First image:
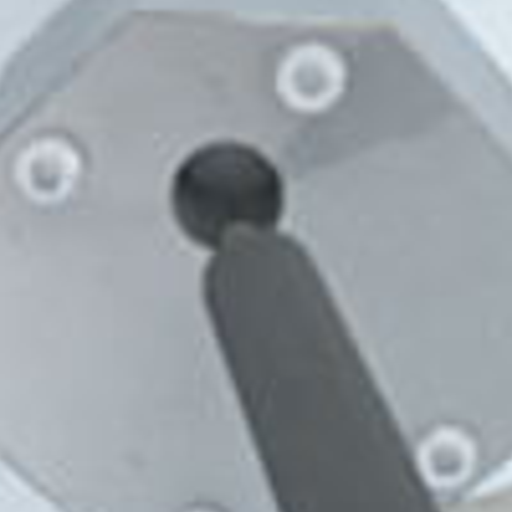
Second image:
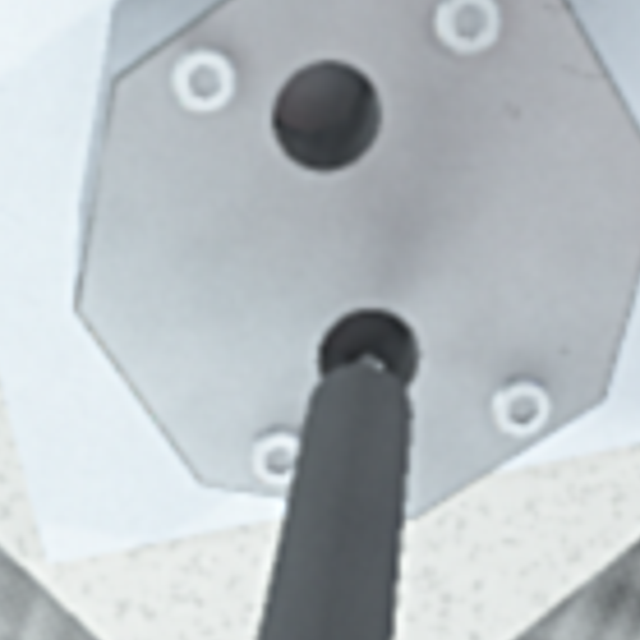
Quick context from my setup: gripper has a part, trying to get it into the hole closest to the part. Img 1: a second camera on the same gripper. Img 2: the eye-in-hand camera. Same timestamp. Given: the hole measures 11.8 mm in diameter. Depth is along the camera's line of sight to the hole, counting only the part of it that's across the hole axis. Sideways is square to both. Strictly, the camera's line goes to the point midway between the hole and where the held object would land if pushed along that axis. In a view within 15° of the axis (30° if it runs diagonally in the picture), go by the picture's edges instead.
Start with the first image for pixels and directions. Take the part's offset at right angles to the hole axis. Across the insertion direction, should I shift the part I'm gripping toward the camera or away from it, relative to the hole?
I should shift it toward the camera.
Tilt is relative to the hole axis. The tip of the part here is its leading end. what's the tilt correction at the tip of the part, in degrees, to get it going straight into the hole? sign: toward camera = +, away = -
+1.7°
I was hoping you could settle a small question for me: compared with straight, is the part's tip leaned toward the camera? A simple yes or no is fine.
No
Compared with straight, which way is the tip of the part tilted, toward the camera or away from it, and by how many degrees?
Away from the camera, 1.7°
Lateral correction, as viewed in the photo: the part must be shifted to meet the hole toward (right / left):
Left
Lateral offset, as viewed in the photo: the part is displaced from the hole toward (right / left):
Right
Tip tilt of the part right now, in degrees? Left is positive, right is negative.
+8.3°
